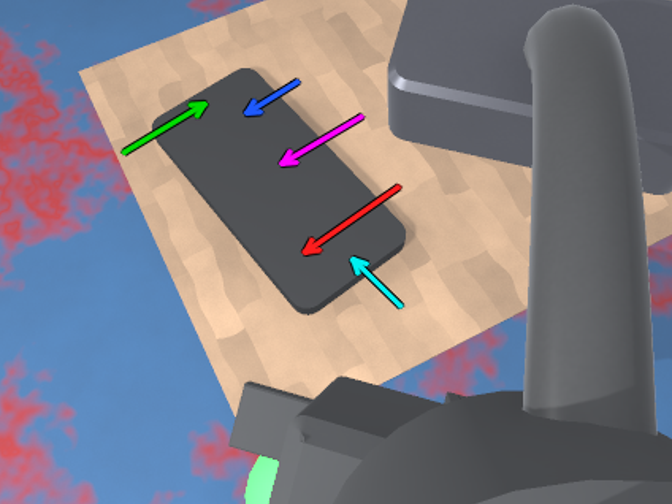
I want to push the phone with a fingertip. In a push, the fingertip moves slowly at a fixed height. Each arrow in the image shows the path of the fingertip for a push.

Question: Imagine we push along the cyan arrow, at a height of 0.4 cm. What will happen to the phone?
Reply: It slides along with almost no turn.
